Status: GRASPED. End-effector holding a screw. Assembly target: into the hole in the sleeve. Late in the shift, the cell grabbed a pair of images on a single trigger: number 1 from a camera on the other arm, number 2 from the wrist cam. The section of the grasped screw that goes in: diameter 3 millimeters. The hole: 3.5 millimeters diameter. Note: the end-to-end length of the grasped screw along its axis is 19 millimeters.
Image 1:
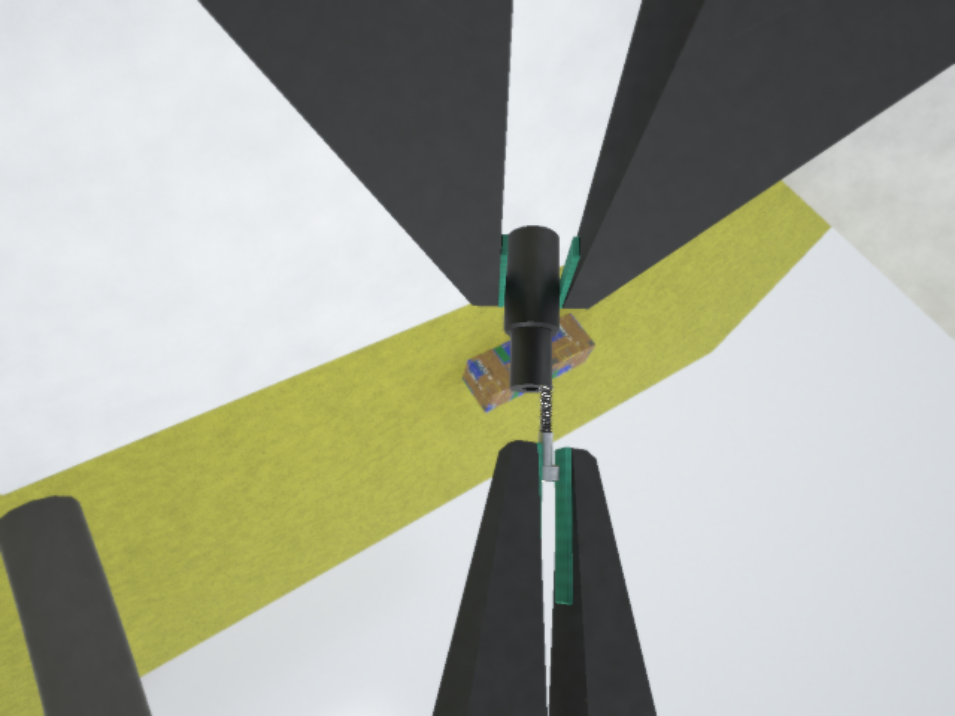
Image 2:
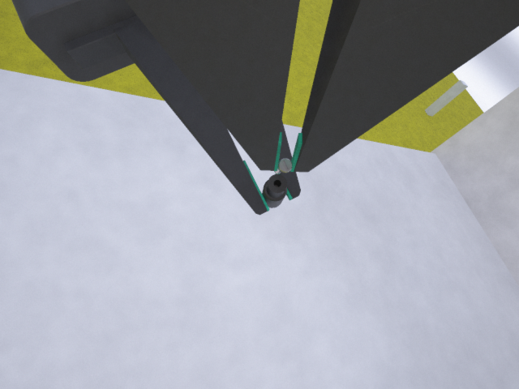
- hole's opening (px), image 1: (530, 388)
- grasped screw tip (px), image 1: (546, 385)
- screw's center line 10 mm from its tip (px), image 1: (545, 436)
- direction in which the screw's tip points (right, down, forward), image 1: [0.02, -1.00, 0.08]
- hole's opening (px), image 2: (277, 183)
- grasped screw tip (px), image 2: (277, 170)
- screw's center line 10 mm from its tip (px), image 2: (281, 167)
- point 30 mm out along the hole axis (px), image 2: (284, 164)
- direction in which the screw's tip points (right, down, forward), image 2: [-0.13, 0.03, 0.99]
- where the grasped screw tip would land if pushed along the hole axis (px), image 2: (277, 170)
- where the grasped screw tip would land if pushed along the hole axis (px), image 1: (546, 383)

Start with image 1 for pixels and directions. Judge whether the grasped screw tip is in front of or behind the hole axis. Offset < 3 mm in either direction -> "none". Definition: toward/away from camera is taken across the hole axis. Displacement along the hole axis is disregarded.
in front

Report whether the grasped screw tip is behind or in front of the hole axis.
in front

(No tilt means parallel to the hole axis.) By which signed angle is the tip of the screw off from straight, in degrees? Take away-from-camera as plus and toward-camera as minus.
-10°

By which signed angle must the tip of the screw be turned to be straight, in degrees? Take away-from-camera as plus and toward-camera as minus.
+10°

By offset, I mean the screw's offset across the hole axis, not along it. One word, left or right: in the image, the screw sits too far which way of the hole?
right

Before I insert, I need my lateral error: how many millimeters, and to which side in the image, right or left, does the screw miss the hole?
3.1 mm, right
